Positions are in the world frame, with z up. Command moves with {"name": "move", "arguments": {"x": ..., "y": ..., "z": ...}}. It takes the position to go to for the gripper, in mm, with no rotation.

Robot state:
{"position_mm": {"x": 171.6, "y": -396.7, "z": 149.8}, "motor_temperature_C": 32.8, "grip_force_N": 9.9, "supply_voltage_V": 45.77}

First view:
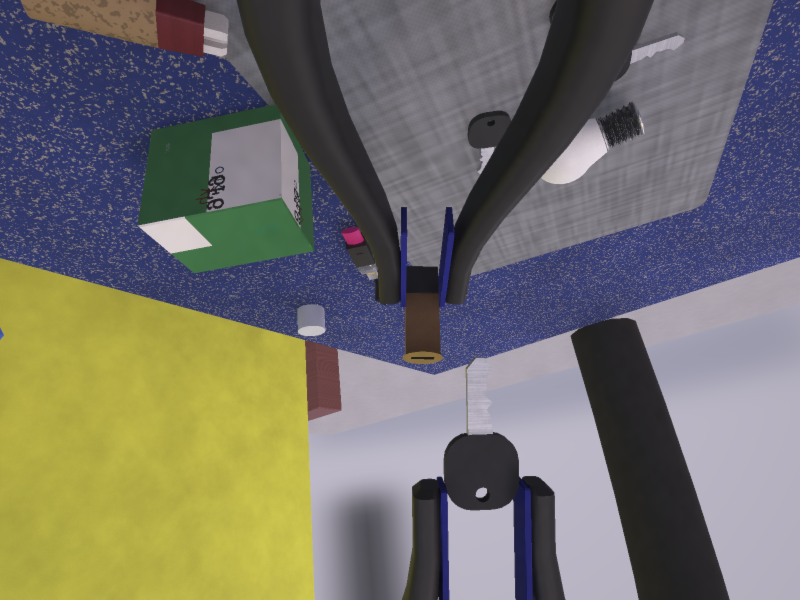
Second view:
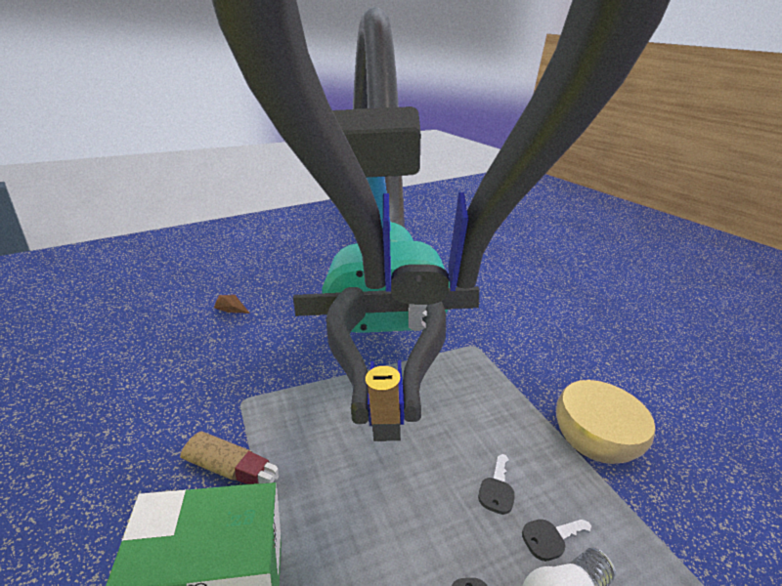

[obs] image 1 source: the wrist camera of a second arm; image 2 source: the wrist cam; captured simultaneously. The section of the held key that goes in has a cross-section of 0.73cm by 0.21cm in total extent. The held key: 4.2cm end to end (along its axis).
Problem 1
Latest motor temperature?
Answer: 32.8 C
